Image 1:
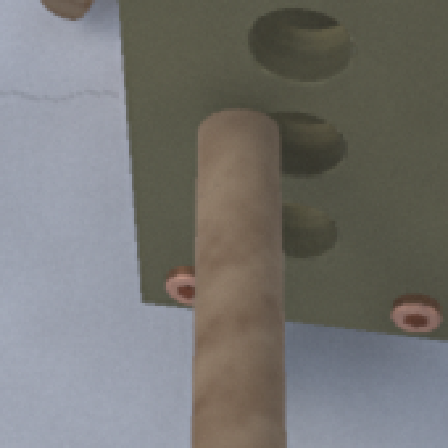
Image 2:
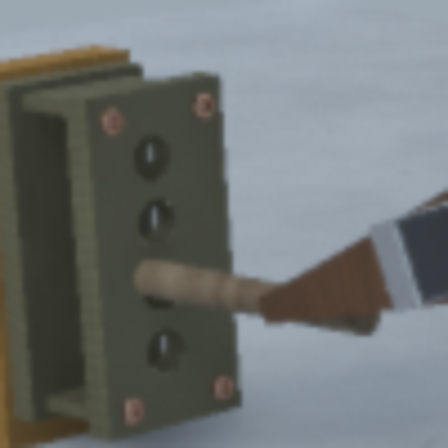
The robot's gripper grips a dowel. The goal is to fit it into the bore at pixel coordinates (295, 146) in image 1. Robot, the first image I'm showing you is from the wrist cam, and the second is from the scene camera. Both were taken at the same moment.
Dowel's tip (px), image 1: (238, 134)
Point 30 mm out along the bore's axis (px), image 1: (250, 443)
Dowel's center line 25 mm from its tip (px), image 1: (238, 388)
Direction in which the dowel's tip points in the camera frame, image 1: [0.00, -0.75, 0.66]
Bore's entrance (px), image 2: (161, 287)
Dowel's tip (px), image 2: (147, 277)
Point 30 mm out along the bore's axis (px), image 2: (259, 307)
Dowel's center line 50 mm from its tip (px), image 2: (340, 312)
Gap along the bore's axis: 1.9 mm
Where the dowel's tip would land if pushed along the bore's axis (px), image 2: (141, 276)
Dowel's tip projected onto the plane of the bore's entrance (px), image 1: (242, 117)

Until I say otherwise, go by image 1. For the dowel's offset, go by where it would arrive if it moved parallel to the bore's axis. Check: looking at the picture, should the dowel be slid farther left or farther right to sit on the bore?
Farther right

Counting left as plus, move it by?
-5.2 mm

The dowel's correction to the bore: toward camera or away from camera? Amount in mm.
Away from camera, 2.7 mm.

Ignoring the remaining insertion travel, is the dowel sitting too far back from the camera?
No.

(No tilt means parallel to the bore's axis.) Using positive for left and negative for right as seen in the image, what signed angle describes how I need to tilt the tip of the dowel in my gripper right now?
-8°

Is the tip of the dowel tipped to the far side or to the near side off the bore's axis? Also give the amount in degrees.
Near side, 1 degree
